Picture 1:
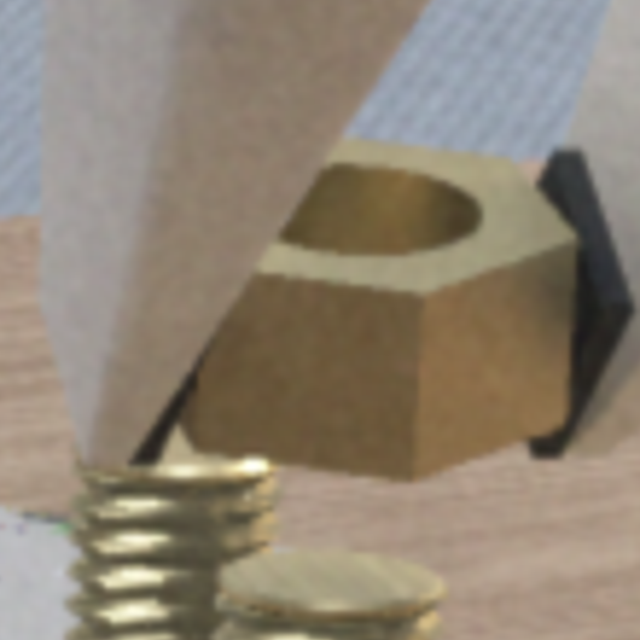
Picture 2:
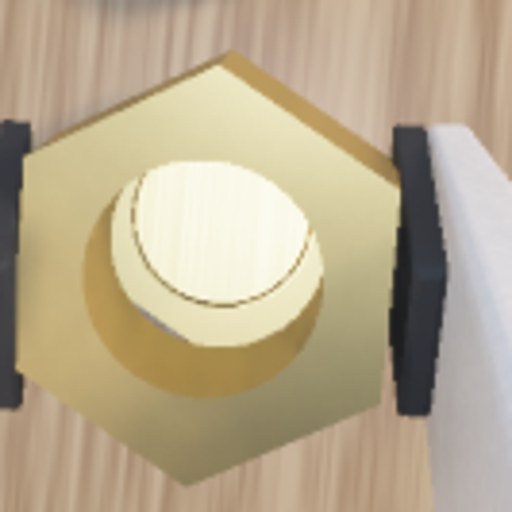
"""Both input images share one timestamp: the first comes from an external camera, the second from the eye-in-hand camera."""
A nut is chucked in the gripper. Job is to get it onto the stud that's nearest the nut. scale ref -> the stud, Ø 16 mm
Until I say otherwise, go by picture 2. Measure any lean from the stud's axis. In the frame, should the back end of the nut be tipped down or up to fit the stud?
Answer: up
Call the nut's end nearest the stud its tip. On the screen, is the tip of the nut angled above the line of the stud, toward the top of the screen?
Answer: Yes
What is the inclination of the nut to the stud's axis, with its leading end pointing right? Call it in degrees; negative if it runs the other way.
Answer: 3
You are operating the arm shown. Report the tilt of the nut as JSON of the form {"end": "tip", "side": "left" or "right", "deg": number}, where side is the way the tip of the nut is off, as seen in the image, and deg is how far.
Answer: {"end": "tip", "side": "right", "deg": 3}
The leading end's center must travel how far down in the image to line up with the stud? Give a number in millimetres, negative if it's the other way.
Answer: -2
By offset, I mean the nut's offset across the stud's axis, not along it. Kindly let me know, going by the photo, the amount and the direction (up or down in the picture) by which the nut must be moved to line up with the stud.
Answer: Up, 2 mm
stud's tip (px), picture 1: [331, 576]
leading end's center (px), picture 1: [348, 398]
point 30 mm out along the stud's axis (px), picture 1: [350, 140]
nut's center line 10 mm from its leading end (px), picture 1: [356, 260]
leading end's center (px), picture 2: [218, 241]
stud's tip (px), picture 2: [222, 216]
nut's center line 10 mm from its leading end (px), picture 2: [206, 269]
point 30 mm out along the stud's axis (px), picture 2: [212, 223]
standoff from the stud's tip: 13 mm
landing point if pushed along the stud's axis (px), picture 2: [221, 236]
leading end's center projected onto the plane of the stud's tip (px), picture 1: [340, 582]
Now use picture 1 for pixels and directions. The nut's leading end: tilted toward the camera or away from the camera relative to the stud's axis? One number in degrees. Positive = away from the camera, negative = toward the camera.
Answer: 10
